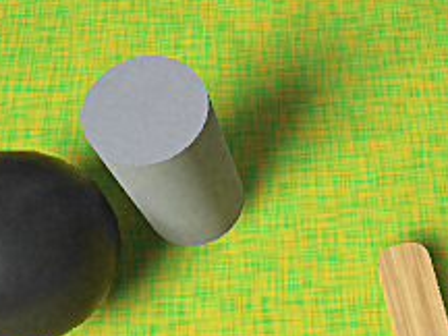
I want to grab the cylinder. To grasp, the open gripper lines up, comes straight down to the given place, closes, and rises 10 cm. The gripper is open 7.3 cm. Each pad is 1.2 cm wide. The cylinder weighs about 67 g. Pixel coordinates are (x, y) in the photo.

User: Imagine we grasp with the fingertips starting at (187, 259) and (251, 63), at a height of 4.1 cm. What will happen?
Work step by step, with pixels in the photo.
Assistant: Way in: clear.
The fingers overlap it by 2.7 cm from their tips.
They meet a corner or a slope.
That's too steep for friction to hold.
Answer: It slips out as the fingers close.
